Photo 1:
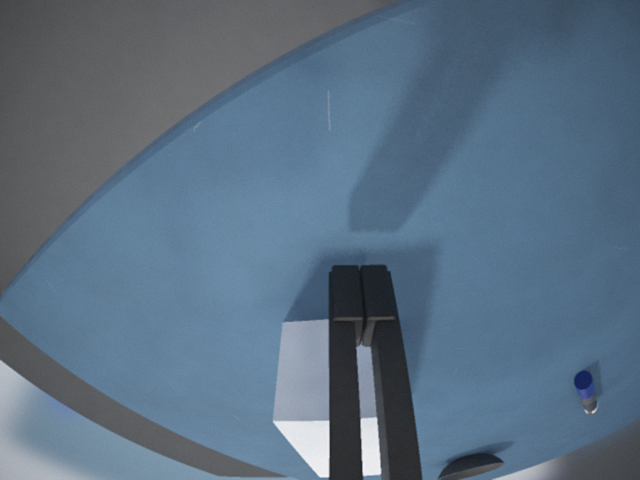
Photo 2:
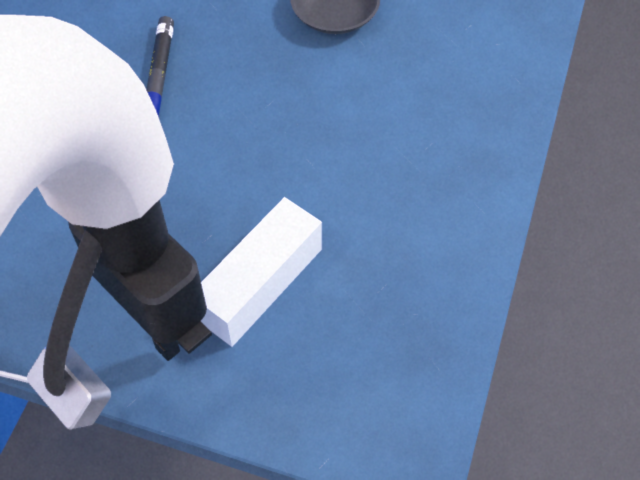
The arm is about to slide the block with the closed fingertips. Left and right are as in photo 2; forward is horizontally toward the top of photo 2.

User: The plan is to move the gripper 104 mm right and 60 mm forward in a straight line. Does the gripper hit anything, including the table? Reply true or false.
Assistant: true
